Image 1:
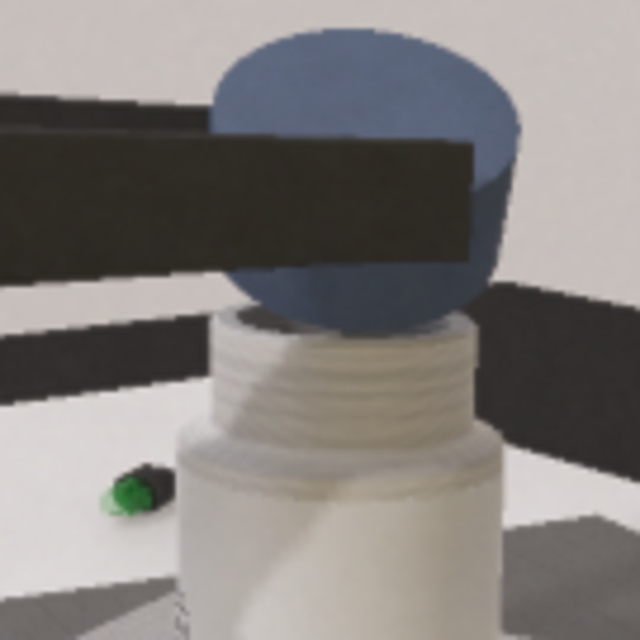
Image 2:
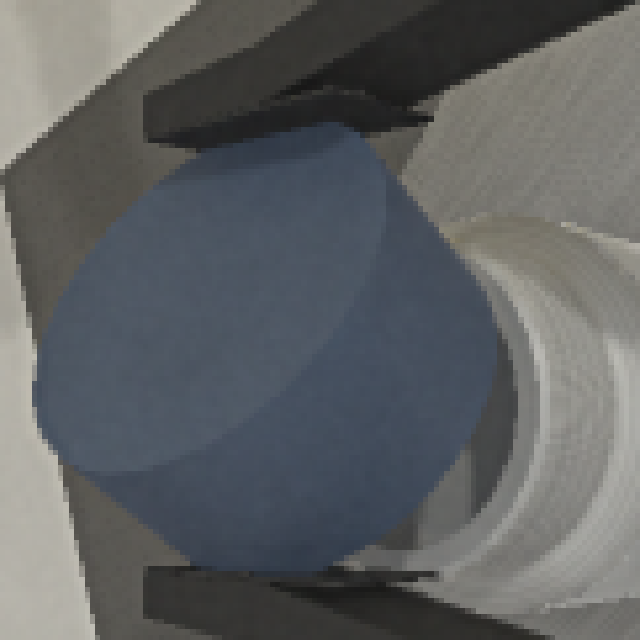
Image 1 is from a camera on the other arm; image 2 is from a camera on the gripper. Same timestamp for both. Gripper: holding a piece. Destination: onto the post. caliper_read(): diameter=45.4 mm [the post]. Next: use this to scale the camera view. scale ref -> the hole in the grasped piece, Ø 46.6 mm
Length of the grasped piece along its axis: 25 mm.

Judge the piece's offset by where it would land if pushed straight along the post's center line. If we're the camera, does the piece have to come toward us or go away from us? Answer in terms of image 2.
toward us

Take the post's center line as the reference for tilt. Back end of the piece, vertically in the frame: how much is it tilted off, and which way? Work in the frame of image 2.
31°, up
